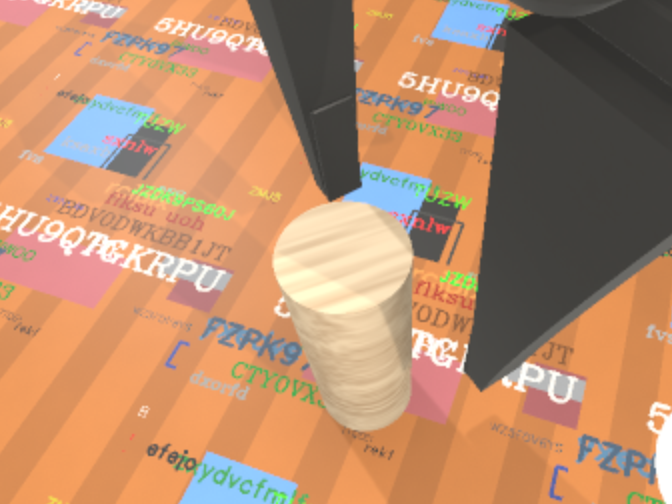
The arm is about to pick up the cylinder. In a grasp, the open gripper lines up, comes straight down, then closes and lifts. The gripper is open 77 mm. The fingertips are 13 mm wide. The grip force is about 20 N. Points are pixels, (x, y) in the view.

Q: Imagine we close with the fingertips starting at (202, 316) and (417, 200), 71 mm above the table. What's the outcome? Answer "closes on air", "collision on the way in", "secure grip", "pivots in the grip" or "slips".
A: slips
